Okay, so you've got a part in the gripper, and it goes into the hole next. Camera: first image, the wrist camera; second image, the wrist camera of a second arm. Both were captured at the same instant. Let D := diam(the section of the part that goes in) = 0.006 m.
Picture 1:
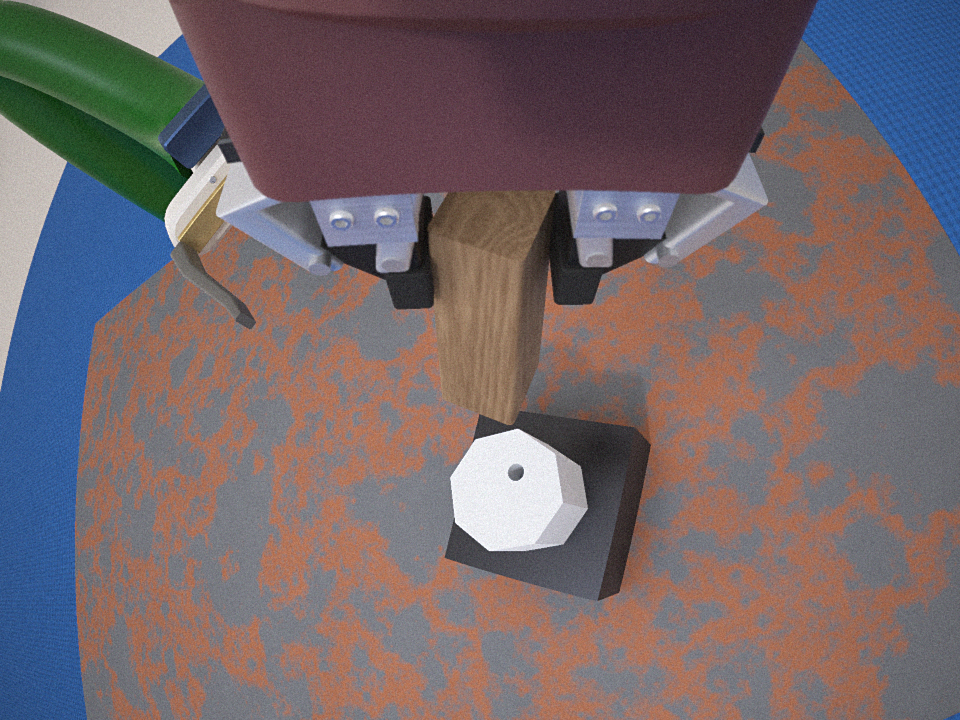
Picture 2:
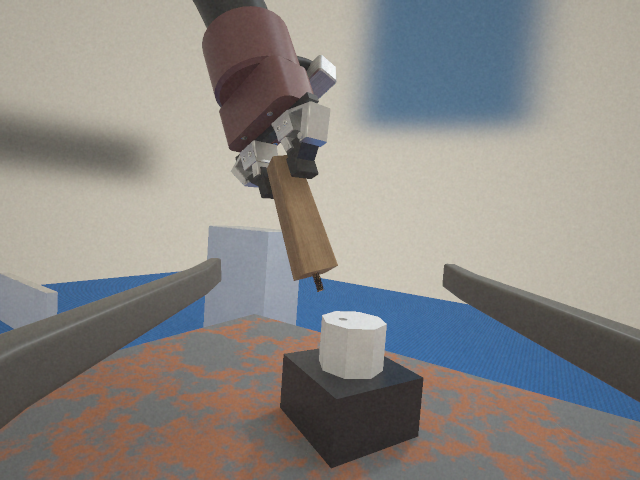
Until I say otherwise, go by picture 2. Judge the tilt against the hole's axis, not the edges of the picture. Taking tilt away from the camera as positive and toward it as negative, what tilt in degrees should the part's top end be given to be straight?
-14.4°
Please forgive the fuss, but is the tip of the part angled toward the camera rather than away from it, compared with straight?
Yes
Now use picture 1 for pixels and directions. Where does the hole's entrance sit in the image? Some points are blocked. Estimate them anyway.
[515, 472]
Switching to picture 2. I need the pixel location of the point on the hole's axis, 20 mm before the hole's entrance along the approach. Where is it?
[344, 294]
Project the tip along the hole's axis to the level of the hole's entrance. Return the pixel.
[318, 324]
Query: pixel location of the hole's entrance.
[342, 319]
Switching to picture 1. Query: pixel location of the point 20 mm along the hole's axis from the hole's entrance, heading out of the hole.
[495, 465]
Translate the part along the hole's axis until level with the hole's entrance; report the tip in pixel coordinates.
[516, 408]
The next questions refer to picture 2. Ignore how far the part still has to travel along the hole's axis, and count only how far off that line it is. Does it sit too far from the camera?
No.
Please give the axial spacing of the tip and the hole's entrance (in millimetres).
25 mm
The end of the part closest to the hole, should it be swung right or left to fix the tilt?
It should be swung left.
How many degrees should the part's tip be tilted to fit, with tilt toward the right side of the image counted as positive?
-21.6°
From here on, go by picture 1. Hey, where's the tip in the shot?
[490, 392]
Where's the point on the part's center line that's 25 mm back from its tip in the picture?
[491, 365]
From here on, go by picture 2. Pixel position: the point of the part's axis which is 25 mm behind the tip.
[311, 258]
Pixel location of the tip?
[320, 290]
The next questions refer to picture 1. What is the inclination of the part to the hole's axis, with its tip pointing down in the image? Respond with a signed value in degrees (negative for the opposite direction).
15.5
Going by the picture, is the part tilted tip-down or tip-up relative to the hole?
tip-down
